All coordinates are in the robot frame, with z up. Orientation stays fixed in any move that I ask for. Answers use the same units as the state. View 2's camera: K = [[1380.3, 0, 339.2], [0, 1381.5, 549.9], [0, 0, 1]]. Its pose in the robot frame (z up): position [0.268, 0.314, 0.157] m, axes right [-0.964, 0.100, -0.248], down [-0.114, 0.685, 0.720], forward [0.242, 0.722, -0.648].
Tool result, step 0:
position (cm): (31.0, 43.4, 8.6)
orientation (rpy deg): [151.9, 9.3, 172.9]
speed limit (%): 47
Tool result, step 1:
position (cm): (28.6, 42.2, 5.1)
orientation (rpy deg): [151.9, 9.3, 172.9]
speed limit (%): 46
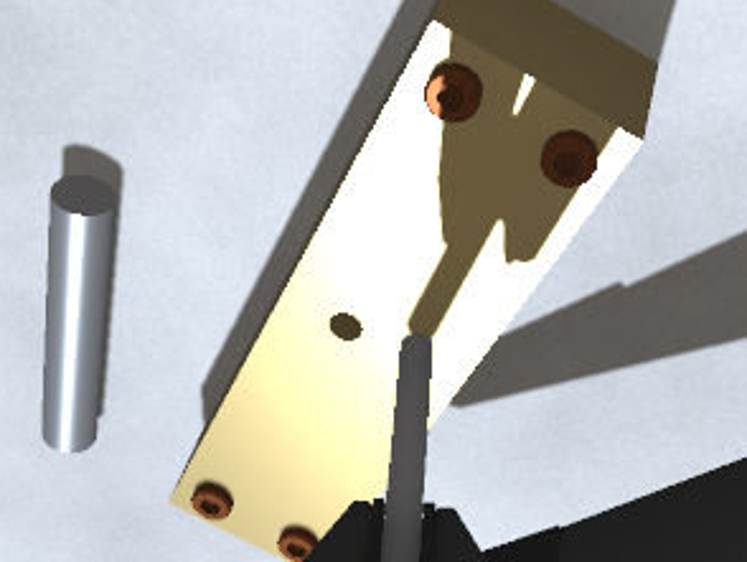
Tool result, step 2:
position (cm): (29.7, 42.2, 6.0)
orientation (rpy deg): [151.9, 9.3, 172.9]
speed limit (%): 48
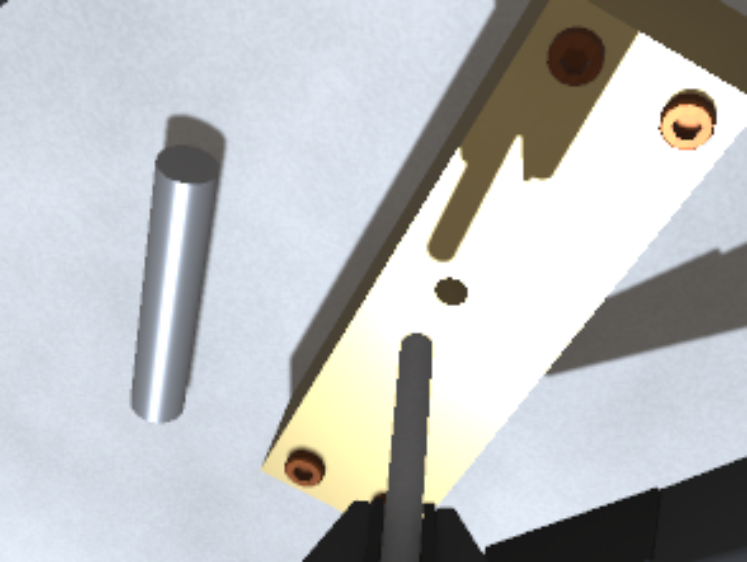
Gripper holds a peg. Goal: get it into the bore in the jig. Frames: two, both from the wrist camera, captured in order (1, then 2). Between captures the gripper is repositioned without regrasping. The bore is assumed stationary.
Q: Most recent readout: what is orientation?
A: [151.9, 9.3, 172.9]

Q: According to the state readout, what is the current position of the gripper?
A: (29.7, 42.2, 6.0)

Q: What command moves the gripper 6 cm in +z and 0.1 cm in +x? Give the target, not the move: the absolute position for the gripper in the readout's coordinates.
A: (29.8, 42.2, 12.0)
